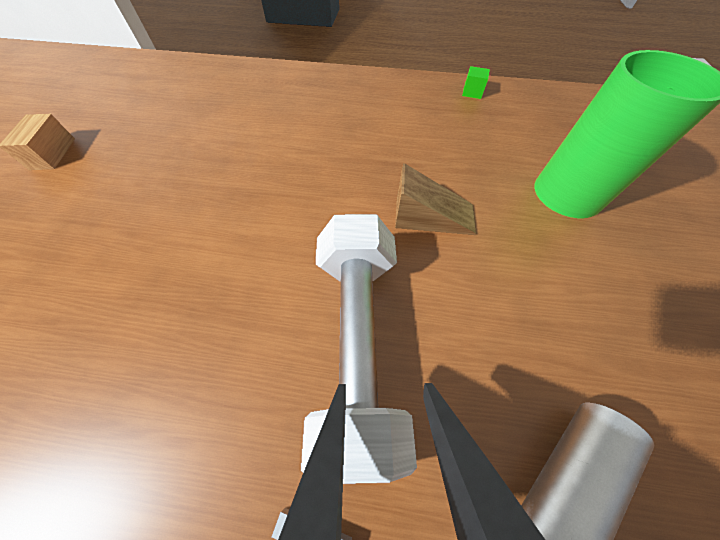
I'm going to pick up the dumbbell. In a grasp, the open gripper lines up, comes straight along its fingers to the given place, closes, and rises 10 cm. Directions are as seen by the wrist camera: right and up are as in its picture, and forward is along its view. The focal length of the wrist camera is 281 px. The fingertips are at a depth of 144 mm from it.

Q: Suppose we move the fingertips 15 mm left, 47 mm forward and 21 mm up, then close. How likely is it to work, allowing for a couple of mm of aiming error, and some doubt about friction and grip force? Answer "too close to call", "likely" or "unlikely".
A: too close to call

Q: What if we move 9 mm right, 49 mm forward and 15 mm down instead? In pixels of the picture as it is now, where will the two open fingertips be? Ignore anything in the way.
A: [361, 381] and [419, 380]

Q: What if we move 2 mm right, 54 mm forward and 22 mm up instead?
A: [353, 326] and [409, 326]

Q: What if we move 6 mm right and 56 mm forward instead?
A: [357, 356] and [413, 356]

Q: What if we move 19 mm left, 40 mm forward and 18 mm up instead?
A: [319, 336] and [380, 335]

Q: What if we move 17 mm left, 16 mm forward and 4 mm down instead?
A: [317, 385] and [387, 384]

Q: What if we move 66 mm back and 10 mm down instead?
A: [334, 527] and [477, 525]

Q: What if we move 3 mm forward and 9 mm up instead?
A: [346, 369] and [422, 368]
